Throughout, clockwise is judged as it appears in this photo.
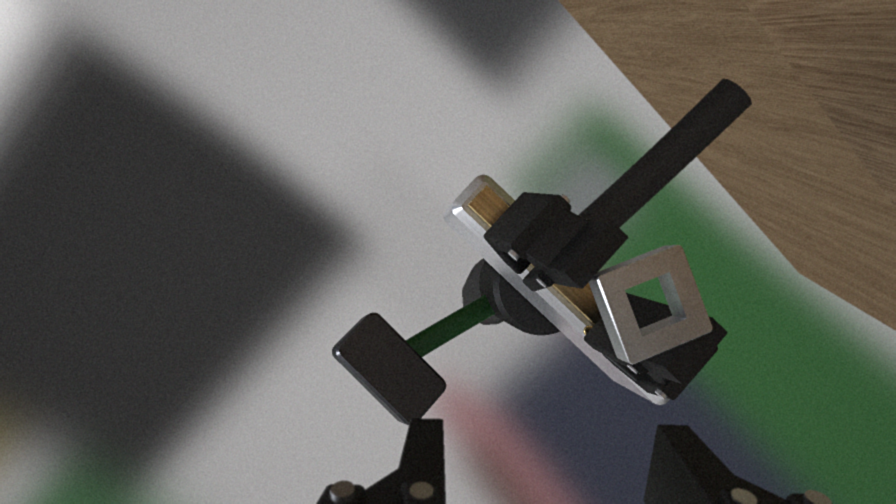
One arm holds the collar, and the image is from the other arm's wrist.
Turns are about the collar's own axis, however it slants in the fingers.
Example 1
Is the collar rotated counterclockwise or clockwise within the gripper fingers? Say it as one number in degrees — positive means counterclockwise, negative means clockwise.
-26
